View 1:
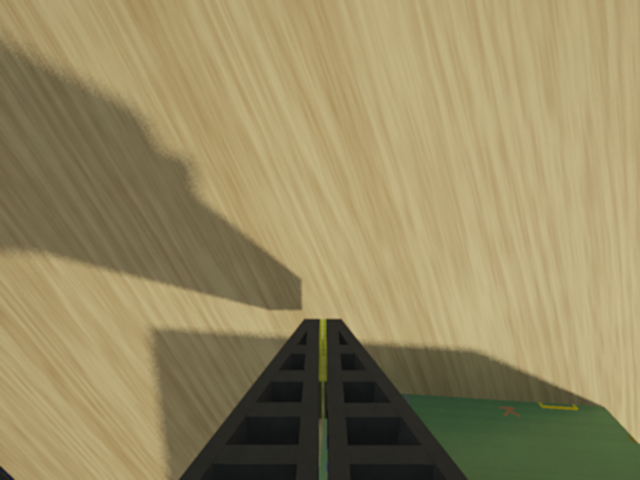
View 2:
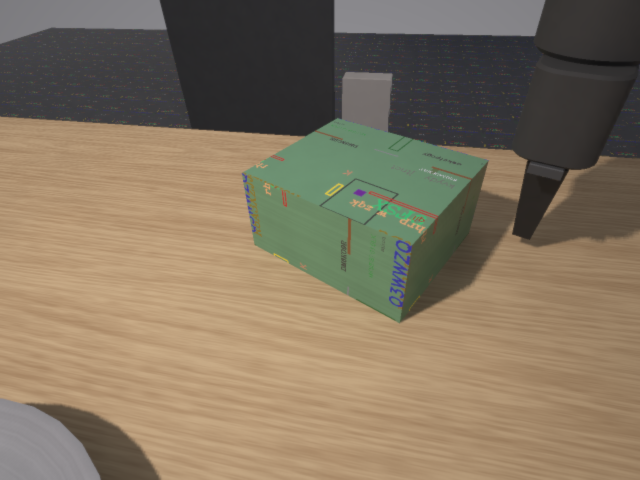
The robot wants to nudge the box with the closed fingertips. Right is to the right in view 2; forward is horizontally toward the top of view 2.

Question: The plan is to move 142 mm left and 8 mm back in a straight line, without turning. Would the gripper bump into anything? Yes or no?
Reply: Yes
